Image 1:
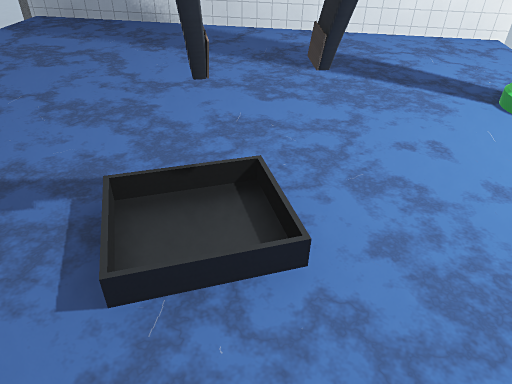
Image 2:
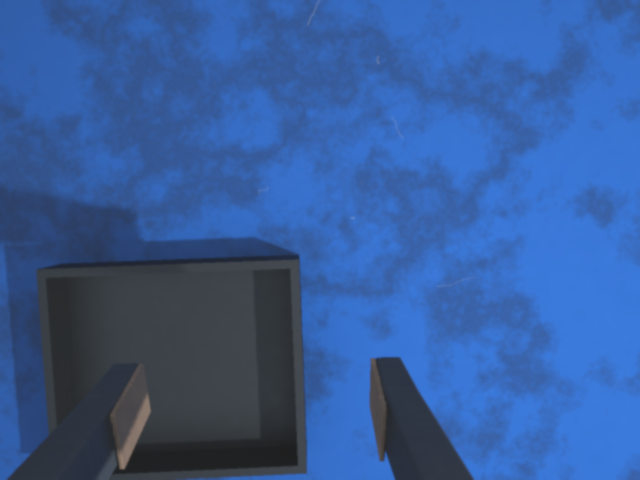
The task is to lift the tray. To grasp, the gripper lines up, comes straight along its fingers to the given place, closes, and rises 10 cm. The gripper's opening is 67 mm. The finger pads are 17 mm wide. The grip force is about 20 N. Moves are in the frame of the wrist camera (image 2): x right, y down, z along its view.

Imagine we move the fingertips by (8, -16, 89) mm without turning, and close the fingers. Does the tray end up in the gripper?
Yes.

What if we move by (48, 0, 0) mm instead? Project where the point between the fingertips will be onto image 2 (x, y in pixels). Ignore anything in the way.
(416, 384)

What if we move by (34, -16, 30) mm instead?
(362, 315)
